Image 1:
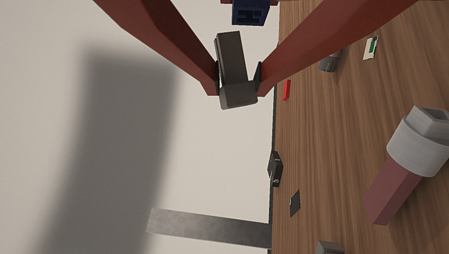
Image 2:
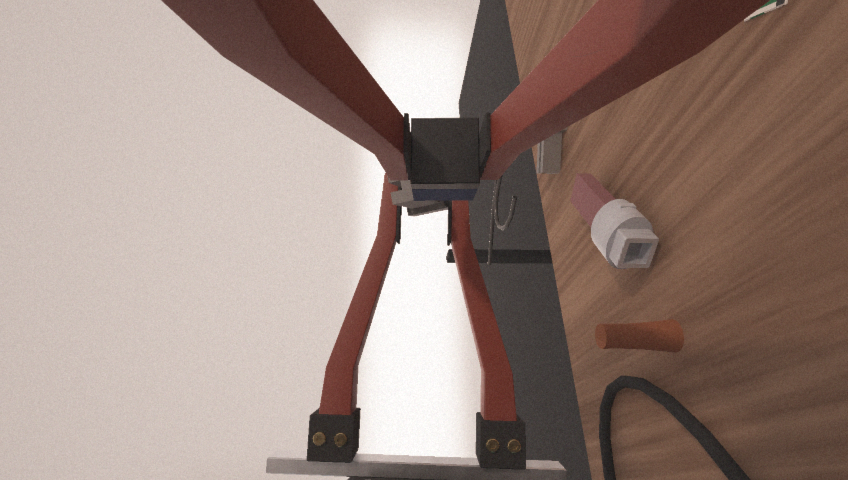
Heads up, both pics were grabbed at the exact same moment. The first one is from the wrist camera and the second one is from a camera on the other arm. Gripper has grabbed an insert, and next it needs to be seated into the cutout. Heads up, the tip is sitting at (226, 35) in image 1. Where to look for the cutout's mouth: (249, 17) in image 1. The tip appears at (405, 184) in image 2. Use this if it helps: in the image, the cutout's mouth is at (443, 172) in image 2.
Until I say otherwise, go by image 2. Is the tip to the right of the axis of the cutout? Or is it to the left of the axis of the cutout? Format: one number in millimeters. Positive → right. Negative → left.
-13.5
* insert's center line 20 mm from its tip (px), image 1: (232, 70)

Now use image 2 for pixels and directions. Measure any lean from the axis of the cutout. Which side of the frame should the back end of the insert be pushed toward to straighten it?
Left

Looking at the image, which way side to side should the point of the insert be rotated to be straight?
Right

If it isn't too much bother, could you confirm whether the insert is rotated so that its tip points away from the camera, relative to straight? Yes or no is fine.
No

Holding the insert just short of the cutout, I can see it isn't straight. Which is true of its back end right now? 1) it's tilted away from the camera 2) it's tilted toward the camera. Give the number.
1
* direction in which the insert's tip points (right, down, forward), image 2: [-0.22, 0.01, -0.97]

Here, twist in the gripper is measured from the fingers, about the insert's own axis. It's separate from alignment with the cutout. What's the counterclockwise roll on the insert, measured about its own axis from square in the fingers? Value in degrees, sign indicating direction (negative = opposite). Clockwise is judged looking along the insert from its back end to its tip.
-12.7
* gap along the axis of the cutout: 12.4 mm
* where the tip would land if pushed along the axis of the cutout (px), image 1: (226, 15)
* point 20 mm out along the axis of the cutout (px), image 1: (248, 50)
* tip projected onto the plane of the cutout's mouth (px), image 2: (404, 175)
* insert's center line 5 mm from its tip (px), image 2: (409, 185)

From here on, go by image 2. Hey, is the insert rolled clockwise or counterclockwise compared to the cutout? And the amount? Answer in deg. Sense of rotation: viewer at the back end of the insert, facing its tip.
9.9° clockwise
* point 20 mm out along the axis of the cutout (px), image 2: (441, 186)
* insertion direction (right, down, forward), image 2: [-0.01, -0.13, -0.99]

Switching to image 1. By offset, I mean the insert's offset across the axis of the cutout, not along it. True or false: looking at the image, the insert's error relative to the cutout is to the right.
False

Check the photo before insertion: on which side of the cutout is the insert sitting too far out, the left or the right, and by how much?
The left, 13.4 mm
